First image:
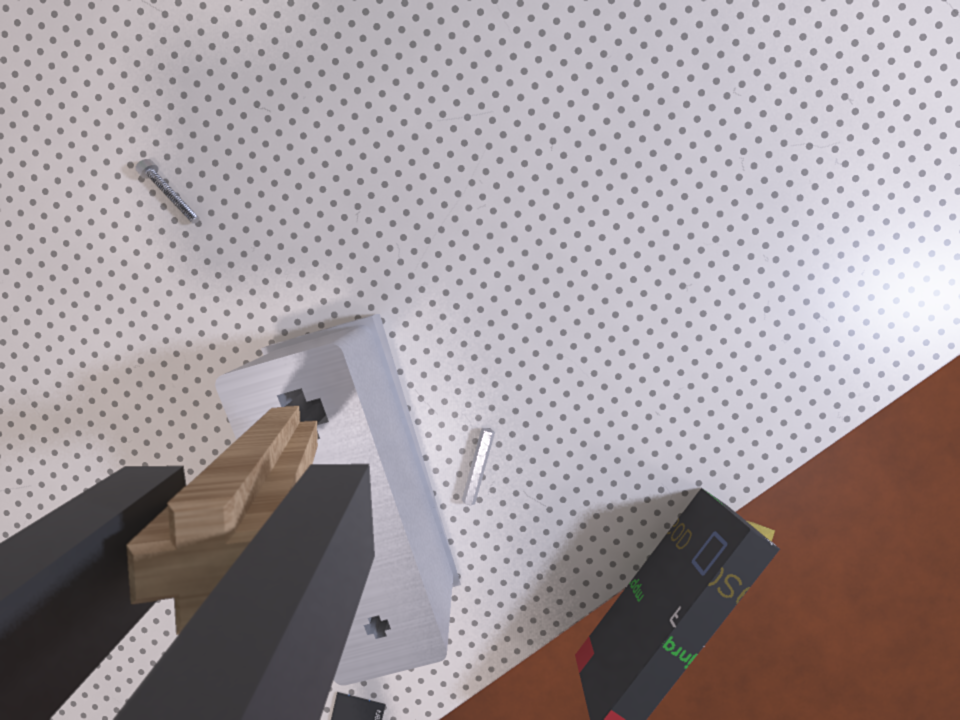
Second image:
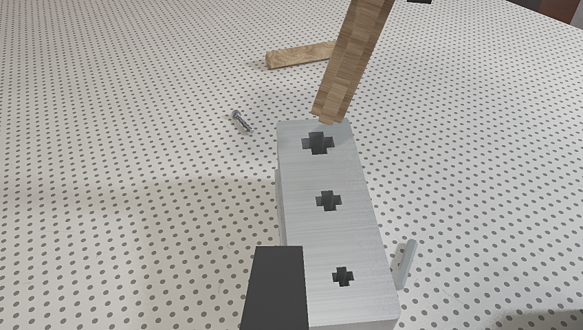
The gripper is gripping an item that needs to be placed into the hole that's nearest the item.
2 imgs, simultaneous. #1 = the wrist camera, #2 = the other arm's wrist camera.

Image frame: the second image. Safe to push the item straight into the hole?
No. Tilt the item's tail end 15° left and 7° to the near side, pivoting on its tip. Twist it 16° counterclockwise, as seen from its tail end. Shift the item 4 mm left and 1 mm to the near side. Then guide it straight in.
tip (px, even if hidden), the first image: (287, 435)
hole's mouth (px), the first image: (298, 417)
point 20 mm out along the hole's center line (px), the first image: (280, 434)
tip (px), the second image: (326, 116)
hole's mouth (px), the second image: (317, 142)
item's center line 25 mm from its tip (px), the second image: (339, 83)
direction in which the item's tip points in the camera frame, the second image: [-0.26, 0.72, 0.64]
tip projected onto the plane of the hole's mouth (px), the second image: (324, 142)
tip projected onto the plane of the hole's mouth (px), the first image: (308, 414)
